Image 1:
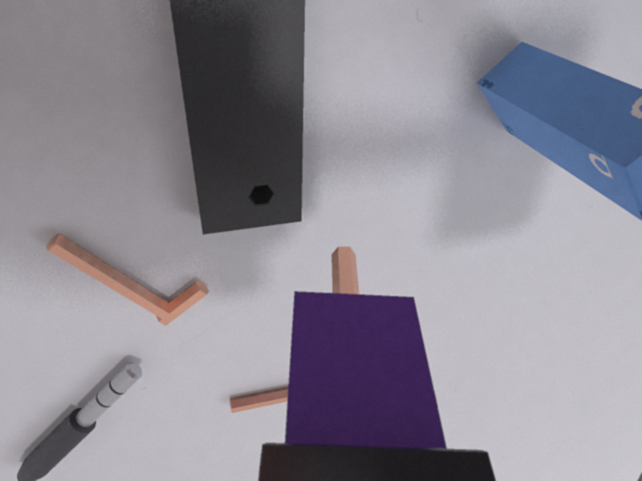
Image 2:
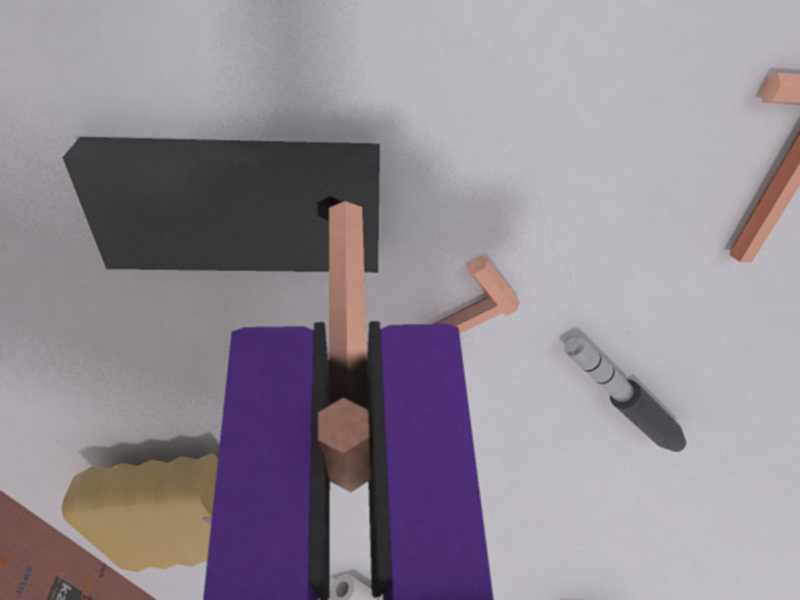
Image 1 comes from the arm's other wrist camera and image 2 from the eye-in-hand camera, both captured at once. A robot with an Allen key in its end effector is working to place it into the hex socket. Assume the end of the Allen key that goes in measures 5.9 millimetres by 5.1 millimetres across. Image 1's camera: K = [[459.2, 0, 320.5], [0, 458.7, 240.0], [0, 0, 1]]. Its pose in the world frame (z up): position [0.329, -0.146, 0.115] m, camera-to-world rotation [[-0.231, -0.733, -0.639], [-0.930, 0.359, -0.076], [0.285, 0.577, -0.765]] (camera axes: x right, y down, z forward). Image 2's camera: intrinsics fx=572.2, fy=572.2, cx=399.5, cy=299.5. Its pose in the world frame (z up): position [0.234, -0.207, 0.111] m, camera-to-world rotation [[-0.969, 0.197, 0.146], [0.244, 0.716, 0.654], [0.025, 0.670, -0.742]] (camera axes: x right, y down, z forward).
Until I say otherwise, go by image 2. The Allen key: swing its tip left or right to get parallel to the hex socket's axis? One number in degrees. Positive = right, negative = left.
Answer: 5
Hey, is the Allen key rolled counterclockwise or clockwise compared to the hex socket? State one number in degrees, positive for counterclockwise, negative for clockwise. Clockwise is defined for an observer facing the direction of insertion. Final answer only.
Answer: 1
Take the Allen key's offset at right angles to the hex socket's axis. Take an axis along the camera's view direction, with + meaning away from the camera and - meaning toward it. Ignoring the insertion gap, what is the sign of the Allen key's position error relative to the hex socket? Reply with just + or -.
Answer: -
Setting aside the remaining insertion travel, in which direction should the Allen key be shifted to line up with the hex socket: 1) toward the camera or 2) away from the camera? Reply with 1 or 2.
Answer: 2
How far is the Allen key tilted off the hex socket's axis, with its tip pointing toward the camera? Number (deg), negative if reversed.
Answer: 16
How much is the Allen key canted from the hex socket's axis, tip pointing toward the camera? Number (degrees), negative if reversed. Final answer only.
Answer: 16
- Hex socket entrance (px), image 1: (261, 195)
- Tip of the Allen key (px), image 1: (343, 253)
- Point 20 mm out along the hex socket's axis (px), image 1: (277, 238)
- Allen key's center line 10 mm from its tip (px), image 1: (345, 282)
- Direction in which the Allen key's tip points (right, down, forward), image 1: [0.00, -0.63, 0.78]
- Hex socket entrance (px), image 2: (331, 210)
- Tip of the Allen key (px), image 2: (346, 211)
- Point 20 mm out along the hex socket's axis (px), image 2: (324, 270)
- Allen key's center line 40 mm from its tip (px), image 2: (349, 456)
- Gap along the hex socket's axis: 23.8 mm
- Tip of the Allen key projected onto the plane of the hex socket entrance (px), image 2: (351, 143)
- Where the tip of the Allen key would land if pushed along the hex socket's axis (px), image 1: (316, 203)
